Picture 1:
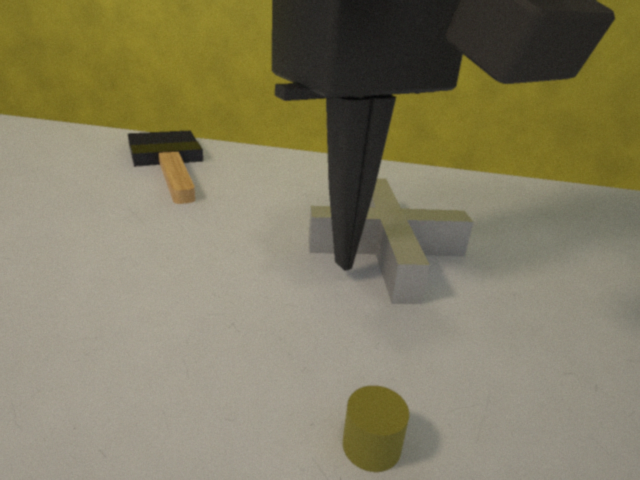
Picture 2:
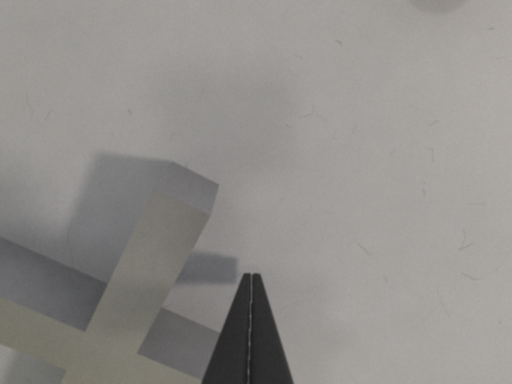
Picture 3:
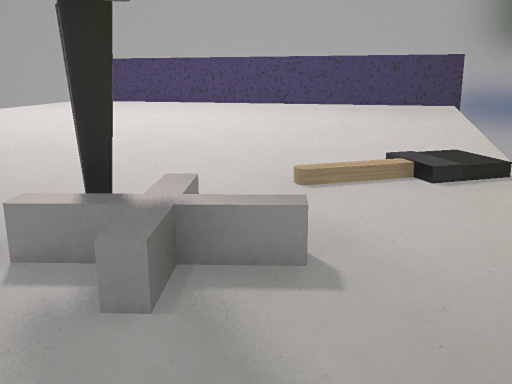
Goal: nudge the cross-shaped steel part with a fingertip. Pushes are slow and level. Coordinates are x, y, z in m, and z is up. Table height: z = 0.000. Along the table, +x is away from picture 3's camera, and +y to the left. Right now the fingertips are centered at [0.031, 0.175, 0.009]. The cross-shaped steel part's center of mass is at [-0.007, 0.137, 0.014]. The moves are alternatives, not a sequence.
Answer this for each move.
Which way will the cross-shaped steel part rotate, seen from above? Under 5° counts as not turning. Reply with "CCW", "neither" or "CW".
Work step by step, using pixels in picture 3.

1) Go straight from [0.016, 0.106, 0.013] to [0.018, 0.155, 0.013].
Center of mass: [159, 228]
Path: [229, 215] to [133, 215]
Looking along the push, its line passes 0.024 m right of the center of mass.
Pushing on the right turns it counterclockwise.
Answer: CCW

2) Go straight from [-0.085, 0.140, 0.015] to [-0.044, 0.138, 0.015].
Center of mass: [159, 228]
Path: [101, 304] to [137, 256]
The line of the push goes through the center of mass.
That leaves almost no lever to turn it.
Answer: neither
